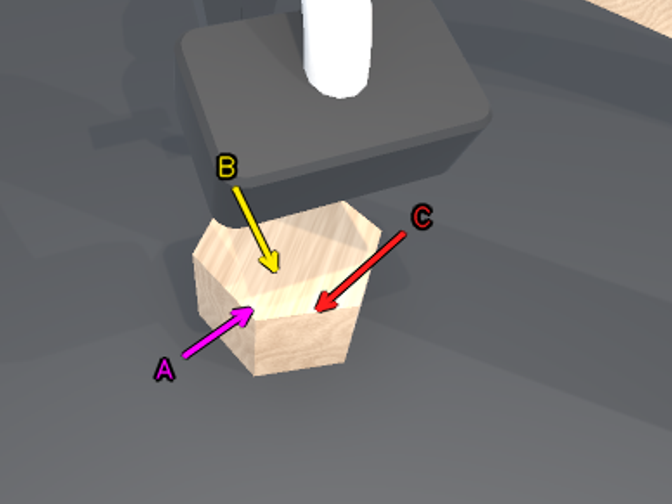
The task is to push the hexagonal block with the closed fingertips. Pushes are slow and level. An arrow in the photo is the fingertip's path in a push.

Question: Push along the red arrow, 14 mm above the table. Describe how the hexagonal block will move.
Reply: It slides, and turns clockwise by about 30° (seen from above).
